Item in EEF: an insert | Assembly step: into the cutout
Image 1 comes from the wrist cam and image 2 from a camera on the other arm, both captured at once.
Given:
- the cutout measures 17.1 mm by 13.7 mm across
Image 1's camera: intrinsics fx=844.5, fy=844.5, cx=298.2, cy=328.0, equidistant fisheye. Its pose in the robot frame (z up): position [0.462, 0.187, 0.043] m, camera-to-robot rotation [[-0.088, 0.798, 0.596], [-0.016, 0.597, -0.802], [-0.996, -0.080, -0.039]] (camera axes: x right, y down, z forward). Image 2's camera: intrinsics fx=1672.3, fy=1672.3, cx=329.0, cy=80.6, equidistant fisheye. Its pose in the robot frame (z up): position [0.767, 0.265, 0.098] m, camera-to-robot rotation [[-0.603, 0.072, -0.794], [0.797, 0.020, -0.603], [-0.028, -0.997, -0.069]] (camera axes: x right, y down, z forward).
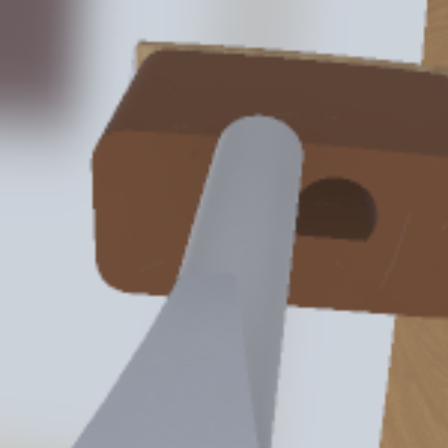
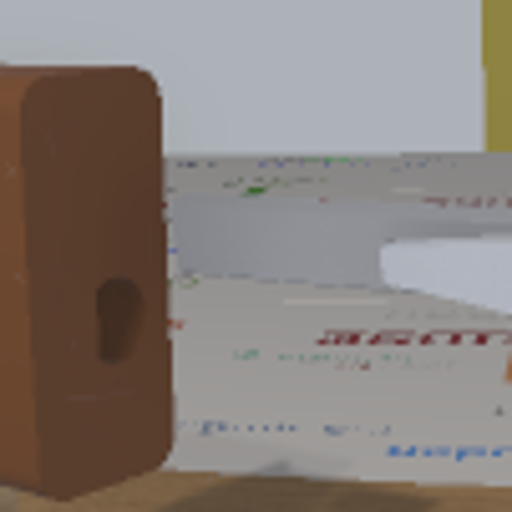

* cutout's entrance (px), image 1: [334, 216]
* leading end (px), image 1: [259, 154]
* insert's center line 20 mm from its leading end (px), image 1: [247, 211]
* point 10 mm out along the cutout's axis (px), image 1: [335, 241]
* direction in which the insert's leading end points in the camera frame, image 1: [0.06, -0.63, 0.77]
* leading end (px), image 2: [190, 233]
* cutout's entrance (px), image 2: [116, 320]
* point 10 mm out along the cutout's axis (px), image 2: [154, 326]
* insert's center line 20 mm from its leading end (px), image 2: [265, 238]
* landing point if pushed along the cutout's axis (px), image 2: [165, 230]
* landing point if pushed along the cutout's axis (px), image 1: [261, 140]

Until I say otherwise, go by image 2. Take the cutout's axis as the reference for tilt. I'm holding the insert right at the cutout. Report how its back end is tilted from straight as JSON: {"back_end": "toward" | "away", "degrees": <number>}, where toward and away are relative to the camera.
{"back_end": "toward", "degrees": 3.3}

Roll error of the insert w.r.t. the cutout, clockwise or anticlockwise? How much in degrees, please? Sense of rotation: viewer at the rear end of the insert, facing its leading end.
5.1° anticlockwise

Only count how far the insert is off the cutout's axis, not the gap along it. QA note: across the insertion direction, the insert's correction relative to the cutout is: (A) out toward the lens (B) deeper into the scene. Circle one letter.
A

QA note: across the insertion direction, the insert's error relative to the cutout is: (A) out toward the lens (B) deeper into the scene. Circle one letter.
B

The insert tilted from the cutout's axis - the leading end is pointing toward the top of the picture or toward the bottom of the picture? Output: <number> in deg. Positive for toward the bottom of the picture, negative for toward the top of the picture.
1.2

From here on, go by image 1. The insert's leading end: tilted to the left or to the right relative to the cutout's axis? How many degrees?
2.2° right
